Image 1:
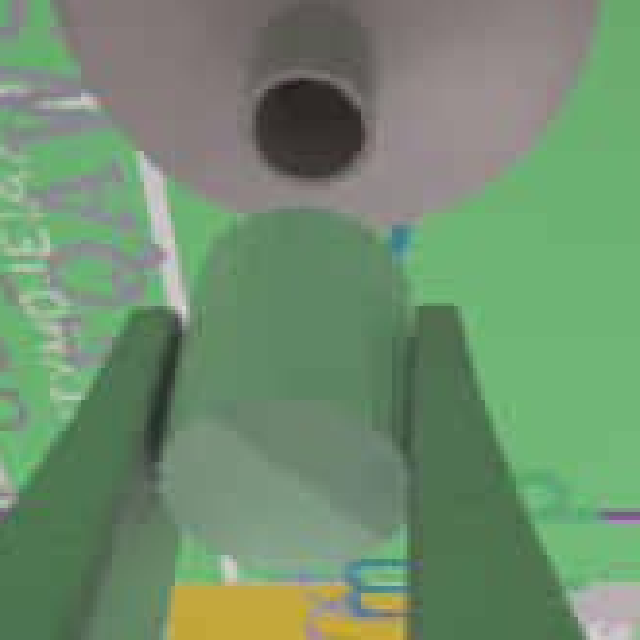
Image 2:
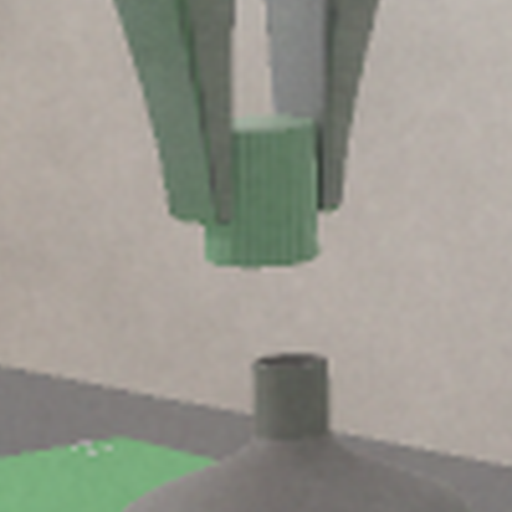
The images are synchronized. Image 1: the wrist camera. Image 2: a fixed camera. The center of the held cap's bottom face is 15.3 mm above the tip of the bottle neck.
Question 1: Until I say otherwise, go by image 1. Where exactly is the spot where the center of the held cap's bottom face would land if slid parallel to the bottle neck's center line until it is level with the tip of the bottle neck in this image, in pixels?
(316, 191)

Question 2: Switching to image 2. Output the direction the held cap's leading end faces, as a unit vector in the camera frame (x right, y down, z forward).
[0.02, 0.99, 0.15]

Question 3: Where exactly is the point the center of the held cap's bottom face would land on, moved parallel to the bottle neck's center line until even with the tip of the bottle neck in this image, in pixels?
(265, 355)

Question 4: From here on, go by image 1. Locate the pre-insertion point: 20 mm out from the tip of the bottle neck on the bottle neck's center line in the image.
(289, 275)

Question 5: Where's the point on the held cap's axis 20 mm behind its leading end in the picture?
(287, 481)

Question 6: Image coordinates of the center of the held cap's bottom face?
(304, 299)

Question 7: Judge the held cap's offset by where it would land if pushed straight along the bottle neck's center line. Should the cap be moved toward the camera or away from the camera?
toward the camera

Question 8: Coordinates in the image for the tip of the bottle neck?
(307, 131)

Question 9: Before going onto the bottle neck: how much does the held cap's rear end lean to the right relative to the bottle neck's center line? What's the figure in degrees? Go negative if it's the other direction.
+1

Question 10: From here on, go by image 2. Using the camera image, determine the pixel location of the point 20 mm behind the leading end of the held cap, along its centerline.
(258, 129)

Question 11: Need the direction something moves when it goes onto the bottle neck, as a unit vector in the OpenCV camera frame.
[0.02, 0.99, 0.13]

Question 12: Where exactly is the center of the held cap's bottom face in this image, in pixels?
(262, 257)

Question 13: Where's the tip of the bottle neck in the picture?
(290, 360)

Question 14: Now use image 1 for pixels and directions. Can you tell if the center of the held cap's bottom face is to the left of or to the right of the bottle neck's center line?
right

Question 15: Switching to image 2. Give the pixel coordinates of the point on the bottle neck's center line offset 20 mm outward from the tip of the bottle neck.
(286, 231)

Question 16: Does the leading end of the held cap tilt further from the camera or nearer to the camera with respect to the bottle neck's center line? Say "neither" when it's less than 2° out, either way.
neither
